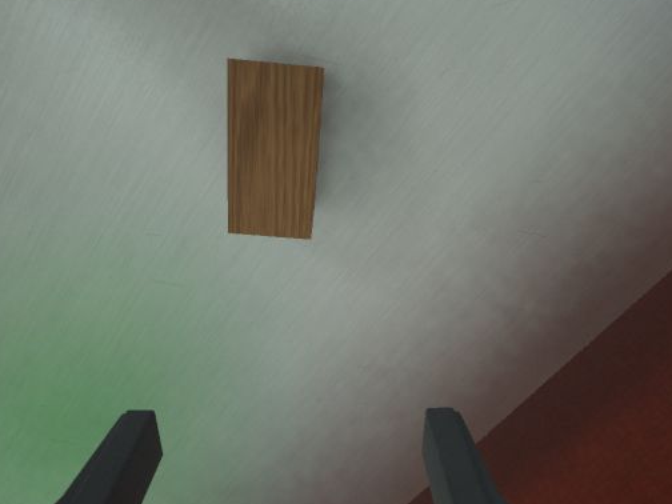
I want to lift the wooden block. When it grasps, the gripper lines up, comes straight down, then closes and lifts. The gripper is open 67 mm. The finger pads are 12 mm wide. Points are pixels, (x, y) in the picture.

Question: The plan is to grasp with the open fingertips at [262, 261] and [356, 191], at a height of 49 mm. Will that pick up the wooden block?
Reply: No
